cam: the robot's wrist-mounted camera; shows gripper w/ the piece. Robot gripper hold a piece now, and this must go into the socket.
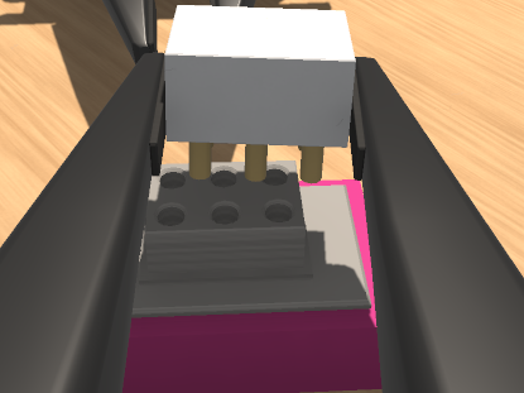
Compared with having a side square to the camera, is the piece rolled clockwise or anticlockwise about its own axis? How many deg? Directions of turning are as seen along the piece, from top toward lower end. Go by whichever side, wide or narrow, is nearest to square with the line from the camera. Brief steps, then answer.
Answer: Across its lower end, its midline runs from (194, 158) to (316, 162)
Square to the camera, that would run from (194, 157) to (316, 162)
So it's rolled about 1° anticlockwise
Final answer: 1° anticlockwise

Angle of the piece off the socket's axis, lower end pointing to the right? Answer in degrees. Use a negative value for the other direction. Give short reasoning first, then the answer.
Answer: Lower end at (255, 160)
30 mm back along its center line: (260, 37)
If it were straight, that would be at (257, 46)
The difference has a component of 3.7 px to the right
At about 4.87 px/mm, that's 3.7 / 4.87 = 0.8 mm
Its top leans asin(0.8 / 30) = 2° that way, so its lower end points to the left
Final answer: -2

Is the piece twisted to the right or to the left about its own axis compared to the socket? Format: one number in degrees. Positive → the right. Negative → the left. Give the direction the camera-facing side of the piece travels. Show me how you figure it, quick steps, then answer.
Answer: Across its lower end, its midline runs from (194, 158) to (316, 162)
Matched to the socket, that would run from (194, 160) to (316, 160)
So it's rolled about 4° to the left
Final answer: -4

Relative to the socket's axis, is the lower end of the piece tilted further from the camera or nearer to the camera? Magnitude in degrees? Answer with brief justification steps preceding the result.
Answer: Lower end at (255, 160)
30 mm back along its center line: (260, 37)
If it were straight, that would be at (257, 46)
The difference has a component of 9.9 px further from the camera
At about 2.6 px/mm, that's 9.9 / 2.6 = 3.8 mm
Its top leans asin(3.8 / 30) = 7° that way, so its lower end points nearer to the camera
Final answer: 7° nearer

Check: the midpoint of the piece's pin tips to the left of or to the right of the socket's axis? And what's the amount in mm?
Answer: 7.1 mm right

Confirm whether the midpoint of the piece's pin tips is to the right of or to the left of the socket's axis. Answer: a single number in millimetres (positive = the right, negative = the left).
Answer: 7.1

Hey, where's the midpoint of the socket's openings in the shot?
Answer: (224, 193)

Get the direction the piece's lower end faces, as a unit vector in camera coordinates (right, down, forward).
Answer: [-0.04, 0.90, 0.44]

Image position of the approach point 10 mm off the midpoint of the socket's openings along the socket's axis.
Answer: (223, 160)

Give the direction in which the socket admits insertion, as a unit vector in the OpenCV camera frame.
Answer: [-0.01, 0.83, 0.55]

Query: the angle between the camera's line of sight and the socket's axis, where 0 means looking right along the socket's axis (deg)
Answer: 48

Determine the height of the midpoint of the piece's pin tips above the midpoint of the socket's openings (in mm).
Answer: 9.5

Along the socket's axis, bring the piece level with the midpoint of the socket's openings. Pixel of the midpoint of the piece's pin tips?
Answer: (255, 192)
